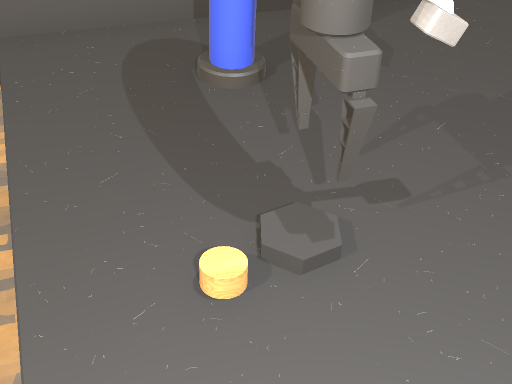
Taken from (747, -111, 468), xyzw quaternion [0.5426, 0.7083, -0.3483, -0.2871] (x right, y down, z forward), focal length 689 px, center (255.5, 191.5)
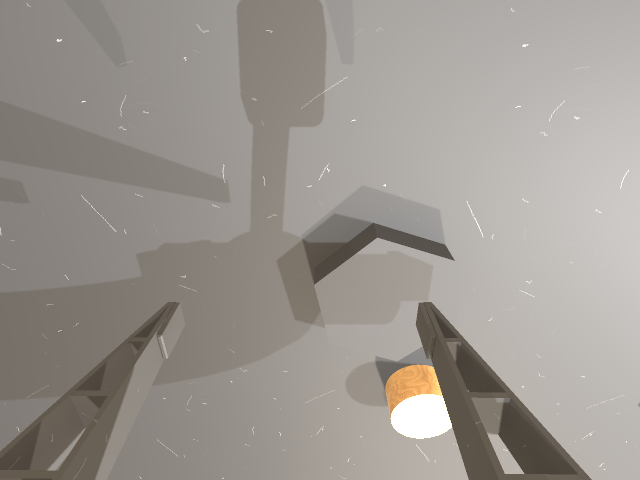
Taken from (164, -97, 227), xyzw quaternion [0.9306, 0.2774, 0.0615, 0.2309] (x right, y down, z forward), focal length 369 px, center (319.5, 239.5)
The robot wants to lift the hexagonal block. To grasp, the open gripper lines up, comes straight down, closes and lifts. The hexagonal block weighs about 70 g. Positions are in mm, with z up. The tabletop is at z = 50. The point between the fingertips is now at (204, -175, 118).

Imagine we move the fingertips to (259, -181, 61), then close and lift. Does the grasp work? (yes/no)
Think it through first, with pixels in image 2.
Open fingertips: (306, 297) and (465, 297)
Their height above the table: 11 mm
Way in: clear.
The fingers overlap it by 6 mm from their tips.
Width at the pads: 75 mm
Once gripped, the pads press on it about 10° from head-on.
Weight: about 70 g
Center of mass: (385, 295), 1 mm horizontally from the middle of where it's gripped
The pads can hold that.
Answer: yes
